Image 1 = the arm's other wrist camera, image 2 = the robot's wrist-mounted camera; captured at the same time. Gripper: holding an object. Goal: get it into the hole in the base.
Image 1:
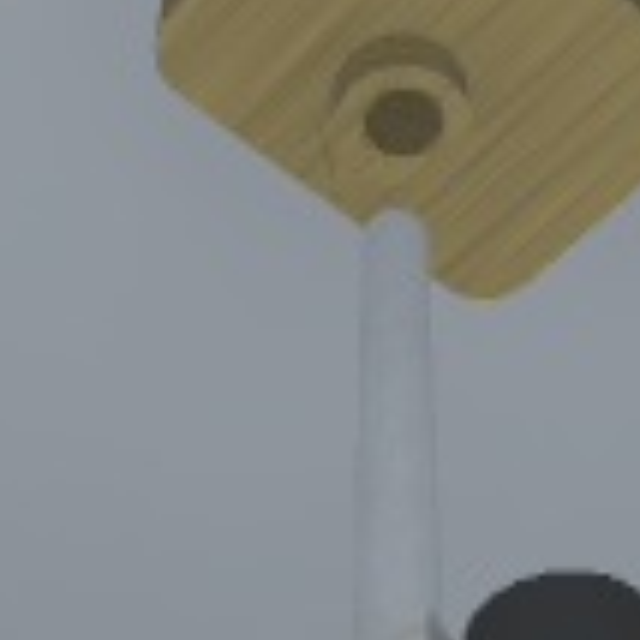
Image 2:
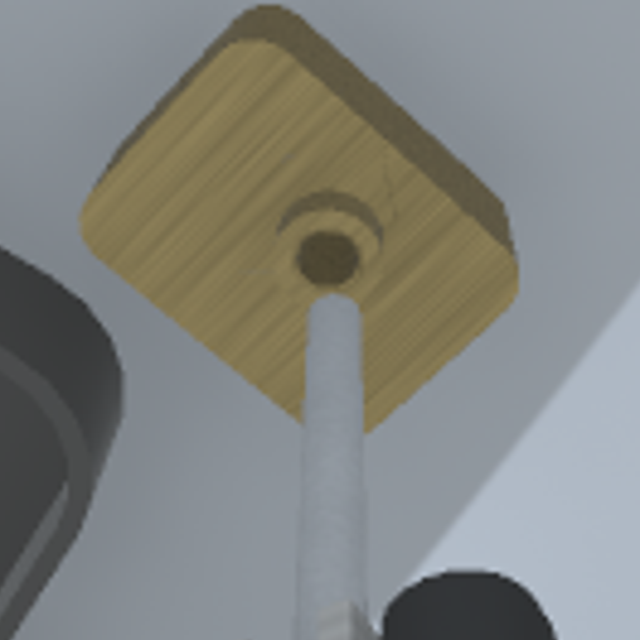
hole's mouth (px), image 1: (403, 127)
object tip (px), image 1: (394, 238)
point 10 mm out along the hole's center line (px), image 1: (410, 202)
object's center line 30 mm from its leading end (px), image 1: (398, 538)
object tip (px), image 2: (334, 317)
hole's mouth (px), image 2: (327, 261)
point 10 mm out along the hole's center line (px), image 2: (321, 307)
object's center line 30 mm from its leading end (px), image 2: (331, 550)
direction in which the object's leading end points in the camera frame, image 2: [0.01, -0.50, 0.87]
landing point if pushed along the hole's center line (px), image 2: (340, 255)
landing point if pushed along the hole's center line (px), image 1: (386, 134)

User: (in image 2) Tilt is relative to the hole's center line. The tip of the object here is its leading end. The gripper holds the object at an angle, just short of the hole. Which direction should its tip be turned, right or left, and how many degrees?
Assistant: Right, 2.6 degrees

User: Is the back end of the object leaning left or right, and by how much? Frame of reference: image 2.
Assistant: Right, 2.6°

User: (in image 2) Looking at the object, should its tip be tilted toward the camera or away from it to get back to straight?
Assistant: away

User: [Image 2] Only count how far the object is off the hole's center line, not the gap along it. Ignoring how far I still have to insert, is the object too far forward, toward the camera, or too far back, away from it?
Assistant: It's too far forward.

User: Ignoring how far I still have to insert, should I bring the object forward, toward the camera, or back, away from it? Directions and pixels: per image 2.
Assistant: I should bring it back.

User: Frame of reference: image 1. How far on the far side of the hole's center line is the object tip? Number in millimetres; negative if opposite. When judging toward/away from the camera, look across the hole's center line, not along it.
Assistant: +0.5
